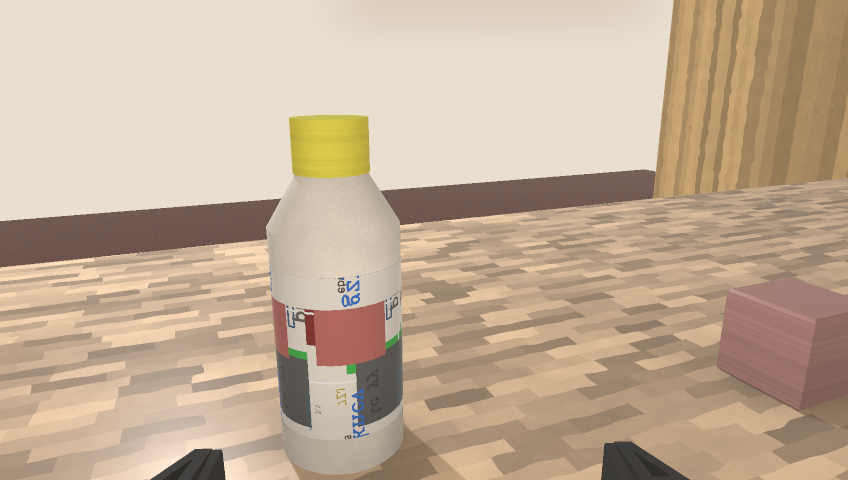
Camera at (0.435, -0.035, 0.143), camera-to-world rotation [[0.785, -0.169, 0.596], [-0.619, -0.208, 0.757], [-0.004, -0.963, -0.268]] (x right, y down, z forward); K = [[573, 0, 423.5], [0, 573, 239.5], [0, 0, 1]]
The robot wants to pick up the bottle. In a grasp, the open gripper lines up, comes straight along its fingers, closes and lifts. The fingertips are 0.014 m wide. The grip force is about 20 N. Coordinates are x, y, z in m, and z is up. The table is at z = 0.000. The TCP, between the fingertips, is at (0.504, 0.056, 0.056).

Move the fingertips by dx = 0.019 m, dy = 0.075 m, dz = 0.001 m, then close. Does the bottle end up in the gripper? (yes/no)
no

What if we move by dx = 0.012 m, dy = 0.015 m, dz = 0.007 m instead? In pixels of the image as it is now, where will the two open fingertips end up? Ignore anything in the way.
(246, 402) and (579, 397)

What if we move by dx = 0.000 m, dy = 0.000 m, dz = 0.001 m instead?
(225, 471) and (601, 464)
